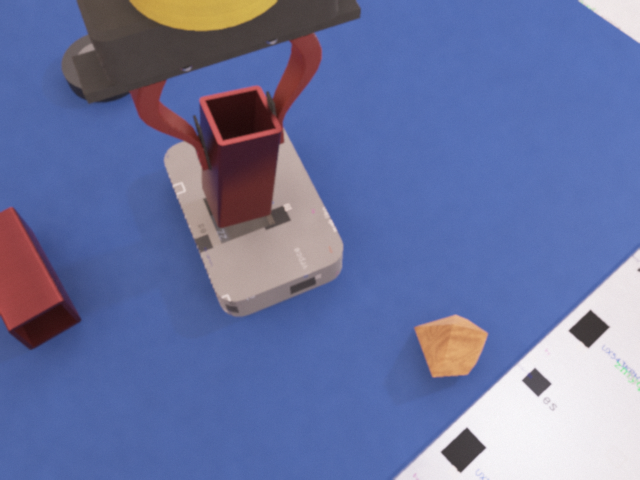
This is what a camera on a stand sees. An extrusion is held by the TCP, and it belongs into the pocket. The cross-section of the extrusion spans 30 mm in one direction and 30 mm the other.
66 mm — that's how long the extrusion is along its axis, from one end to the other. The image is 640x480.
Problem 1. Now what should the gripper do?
Swing the extrusion's upper end 9° left and 3° towards the camera, pivoting on its tip. Then push it straight in.

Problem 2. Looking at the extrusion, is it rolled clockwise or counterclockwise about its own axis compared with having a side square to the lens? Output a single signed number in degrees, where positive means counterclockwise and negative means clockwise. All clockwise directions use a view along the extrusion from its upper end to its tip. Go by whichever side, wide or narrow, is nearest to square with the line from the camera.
+22
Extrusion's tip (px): [236, 199]
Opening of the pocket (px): [238, 210]
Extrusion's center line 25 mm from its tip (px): [237, 170]
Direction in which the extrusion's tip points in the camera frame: [-0.13, 0.53, 0.84]
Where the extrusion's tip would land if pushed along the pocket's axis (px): [238, 210]
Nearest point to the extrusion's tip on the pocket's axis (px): [236, 199]
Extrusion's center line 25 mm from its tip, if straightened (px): [230, 173]
